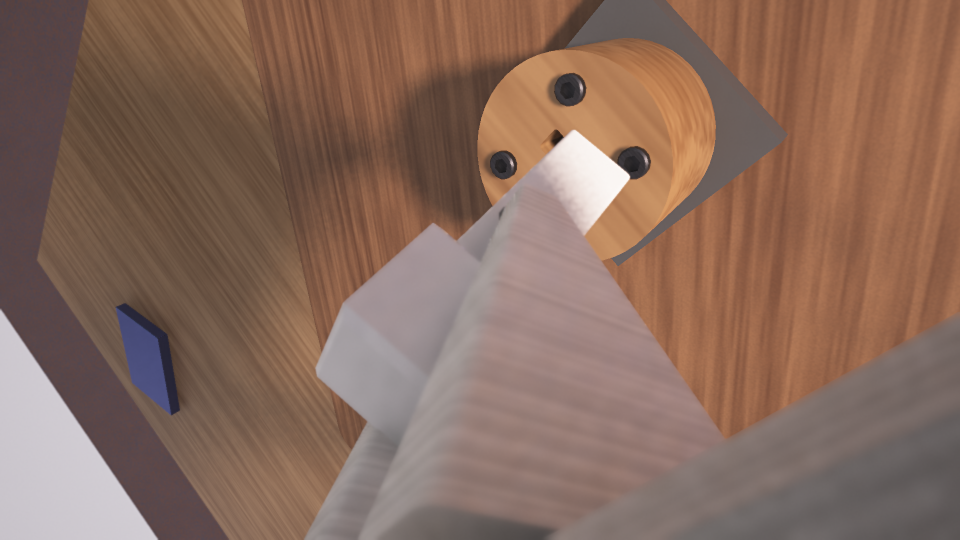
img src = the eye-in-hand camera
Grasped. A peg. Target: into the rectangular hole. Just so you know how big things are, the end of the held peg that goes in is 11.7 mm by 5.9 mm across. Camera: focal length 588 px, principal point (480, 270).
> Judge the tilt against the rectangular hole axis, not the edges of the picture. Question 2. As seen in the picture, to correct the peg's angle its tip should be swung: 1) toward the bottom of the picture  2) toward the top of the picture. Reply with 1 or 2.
1
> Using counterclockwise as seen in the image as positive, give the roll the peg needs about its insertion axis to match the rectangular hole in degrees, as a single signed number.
-5.3
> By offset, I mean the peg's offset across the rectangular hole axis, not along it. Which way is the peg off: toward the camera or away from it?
Toward the camera, 21.3 mm.
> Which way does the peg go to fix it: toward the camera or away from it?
Away from the camera, 21.3 mm.
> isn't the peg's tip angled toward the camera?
yes
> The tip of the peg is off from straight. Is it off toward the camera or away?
toward
